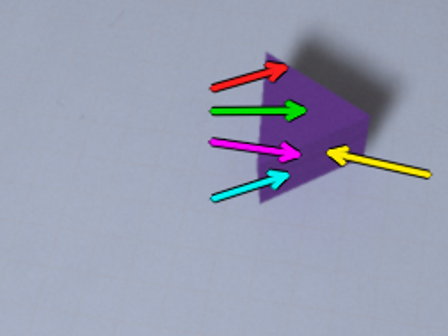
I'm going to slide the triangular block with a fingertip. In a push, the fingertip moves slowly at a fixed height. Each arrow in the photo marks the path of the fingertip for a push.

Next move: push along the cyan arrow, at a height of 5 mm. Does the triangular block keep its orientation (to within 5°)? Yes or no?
No
